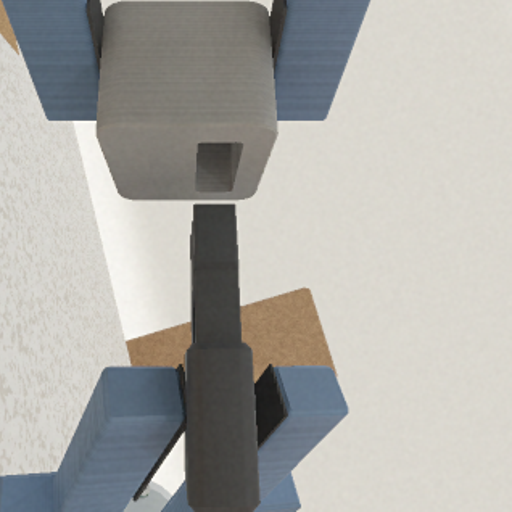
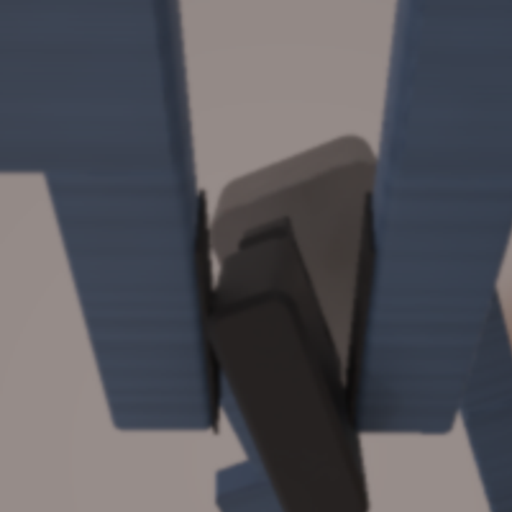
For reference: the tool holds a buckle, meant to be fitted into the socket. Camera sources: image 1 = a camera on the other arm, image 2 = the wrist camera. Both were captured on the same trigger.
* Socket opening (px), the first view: (216, 170)
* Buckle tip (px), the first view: (210, 221)
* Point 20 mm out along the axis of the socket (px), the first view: (219, 270)
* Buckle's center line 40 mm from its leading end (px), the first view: (216, 444)
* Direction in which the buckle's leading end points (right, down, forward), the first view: [-0.01, -0.91, 0.41]
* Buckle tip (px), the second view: (292, 297)
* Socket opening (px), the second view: (298, 314)
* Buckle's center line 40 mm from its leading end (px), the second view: (292, 400)
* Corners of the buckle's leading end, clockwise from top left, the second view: (242, 231), (288, 214), (339, 358), (296, 372)
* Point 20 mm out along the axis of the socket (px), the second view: (299, 356)
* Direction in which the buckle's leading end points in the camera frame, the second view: [0.01, -0.49, 0.87]
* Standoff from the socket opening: 9.1 mm
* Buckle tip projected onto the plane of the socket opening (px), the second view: (292, 280)
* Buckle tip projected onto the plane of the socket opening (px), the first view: (209, 180)

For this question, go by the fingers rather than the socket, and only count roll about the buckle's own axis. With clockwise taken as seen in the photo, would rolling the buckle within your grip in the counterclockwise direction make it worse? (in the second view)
Yes

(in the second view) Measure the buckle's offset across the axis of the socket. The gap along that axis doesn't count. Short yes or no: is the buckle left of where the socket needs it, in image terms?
Yes

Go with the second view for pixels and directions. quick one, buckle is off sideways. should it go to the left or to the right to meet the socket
to the right

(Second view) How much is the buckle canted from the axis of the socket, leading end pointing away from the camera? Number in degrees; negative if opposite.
0

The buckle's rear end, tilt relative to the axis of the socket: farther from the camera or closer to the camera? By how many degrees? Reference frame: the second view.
0 degrees

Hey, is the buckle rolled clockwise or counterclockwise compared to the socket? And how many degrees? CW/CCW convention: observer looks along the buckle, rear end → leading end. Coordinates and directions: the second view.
Clockwise, 1 degree

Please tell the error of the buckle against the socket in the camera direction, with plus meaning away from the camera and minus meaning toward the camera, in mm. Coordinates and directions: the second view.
-6.3 mm

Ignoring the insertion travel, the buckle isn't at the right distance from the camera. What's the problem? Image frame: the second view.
It's too close to the camera.
